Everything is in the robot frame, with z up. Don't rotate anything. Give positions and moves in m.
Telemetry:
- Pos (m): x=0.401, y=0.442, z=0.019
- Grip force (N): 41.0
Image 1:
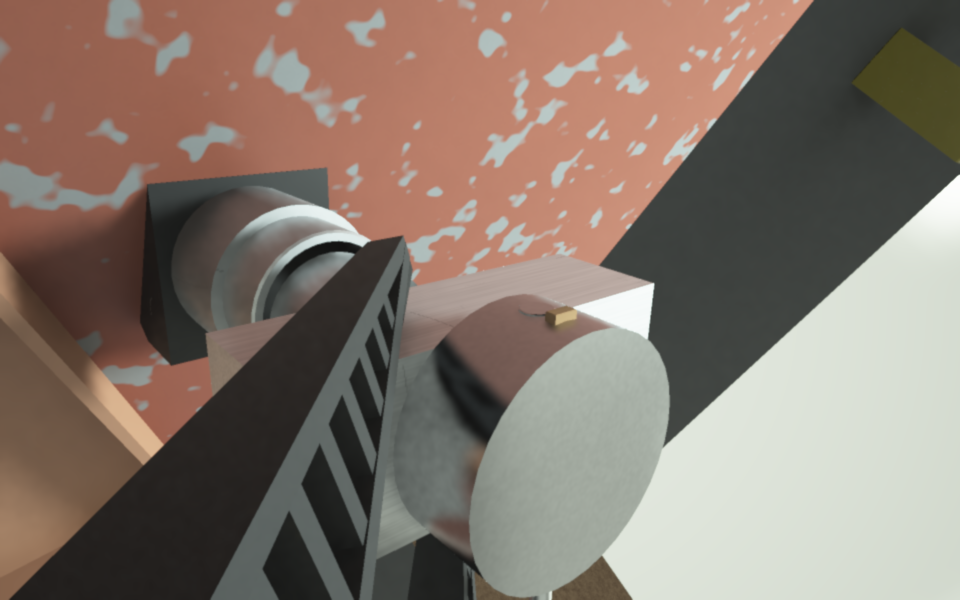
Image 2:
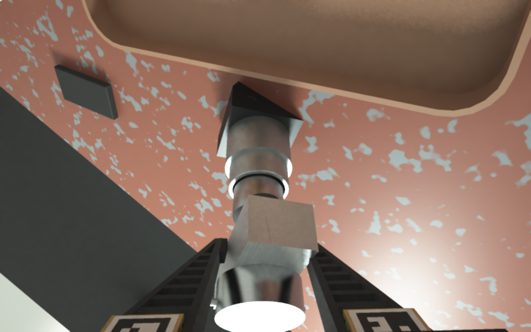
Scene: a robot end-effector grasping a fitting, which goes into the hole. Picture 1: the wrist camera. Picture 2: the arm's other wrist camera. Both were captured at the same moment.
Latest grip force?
41.0 N
